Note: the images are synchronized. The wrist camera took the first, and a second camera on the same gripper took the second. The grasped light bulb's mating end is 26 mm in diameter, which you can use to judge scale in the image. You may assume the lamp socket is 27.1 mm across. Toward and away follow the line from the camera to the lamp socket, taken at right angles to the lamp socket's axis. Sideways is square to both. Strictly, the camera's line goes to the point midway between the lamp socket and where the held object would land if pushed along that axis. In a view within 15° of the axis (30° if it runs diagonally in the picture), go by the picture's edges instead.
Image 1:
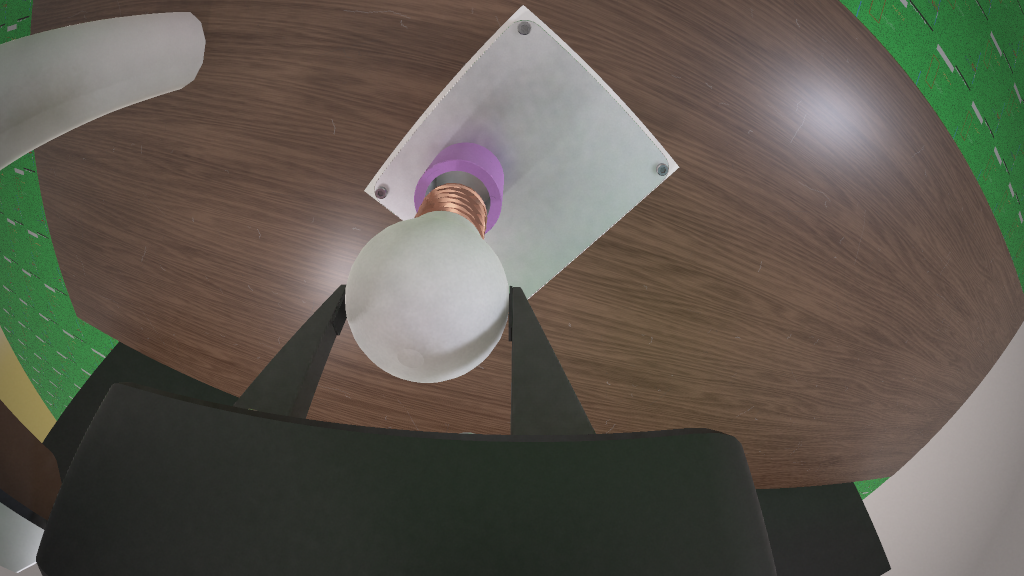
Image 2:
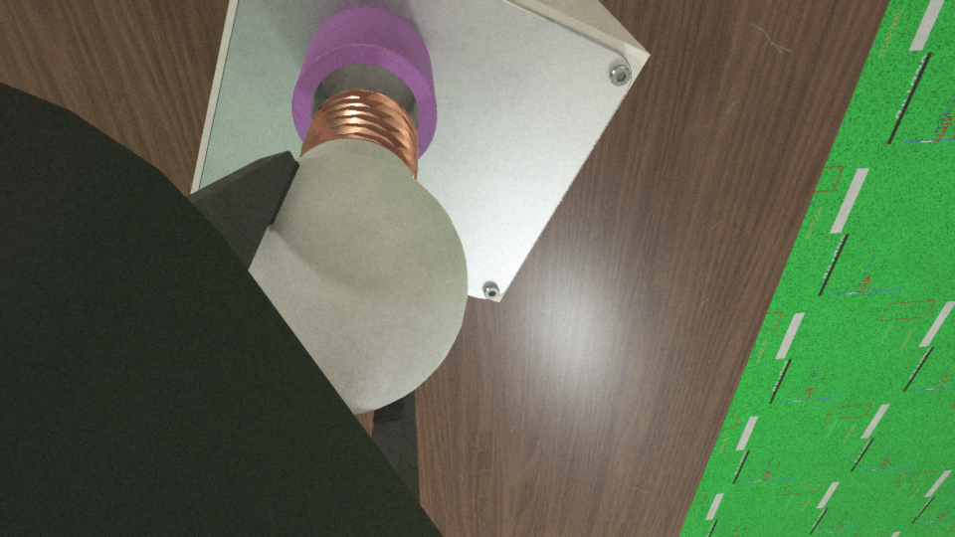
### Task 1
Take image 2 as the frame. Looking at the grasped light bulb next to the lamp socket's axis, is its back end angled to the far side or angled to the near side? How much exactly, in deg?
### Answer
1° to the far side

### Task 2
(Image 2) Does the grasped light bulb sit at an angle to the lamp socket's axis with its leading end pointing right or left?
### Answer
Right

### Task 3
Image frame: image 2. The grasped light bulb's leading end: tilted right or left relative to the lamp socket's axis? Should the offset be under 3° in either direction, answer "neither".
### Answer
neither

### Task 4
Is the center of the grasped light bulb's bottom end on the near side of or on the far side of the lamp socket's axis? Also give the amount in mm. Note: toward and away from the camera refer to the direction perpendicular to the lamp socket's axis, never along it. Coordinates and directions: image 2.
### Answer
0.3 mm to the far side
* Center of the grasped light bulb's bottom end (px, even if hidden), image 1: (454, 213)
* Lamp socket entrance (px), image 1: (457, 202)
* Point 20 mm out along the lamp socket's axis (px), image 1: (449, 222)
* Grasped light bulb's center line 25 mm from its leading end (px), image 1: (443, 245)
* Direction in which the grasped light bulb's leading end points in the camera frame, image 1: [0.01, -0.58, 0.81]
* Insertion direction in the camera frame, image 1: [0.01, -0.55, 0.83]
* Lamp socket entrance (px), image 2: (365, 116)
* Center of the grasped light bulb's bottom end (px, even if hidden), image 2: (364, 138)
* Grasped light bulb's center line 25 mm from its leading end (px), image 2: (355, 193)
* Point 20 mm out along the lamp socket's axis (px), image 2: (362, 153)
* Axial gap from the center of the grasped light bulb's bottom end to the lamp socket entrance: 11.4 mm
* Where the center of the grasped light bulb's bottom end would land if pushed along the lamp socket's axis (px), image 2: (366, 117)
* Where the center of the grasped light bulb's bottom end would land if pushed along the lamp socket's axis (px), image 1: (458, 202)
